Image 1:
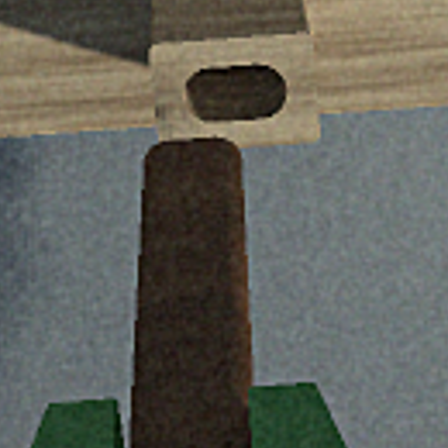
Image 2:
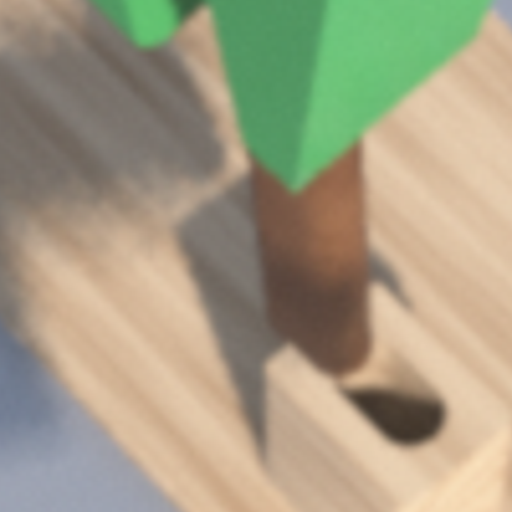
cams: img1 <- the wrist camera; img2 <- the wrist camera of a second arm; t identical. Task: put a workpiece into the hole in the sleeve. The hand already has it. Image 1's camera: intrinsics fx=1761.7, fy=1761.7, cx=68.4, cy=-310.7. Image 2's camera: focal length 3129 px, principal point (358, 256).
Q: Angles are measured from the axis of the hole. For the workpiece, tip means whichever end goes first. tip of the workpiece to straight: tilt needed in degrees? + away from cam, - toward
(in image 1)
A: +3°
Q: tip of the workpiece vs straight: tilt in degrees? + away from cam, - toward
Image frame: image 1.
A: -3°
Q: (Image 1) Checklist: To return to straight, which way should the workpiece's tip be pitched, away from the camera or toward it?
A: The tip should be pitched 3° away from the camera.
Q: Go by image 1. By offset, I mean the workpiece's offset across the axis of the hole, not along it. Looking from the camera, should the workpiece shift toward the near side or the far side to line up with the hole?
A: Near side
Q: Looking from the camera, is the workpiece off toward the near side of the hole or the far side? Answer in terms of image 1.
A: Far side
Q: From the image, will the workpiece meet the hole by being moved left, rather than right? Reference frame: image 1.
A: No
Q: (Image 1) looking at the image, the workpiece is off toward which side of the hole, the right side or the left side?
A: the left side
